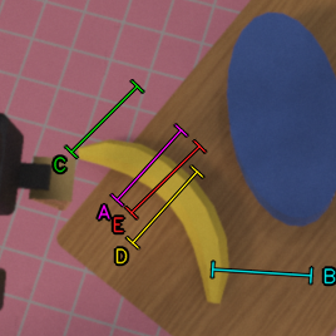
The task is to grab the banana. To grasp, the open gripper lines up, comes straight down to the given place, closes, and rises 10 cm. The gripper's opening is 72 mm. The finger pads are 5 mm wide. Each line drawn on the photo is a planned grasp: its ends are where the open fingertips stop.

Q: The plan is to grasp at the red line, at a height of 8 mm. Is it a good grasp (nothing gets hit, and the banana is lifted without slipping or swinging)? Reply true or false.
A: true
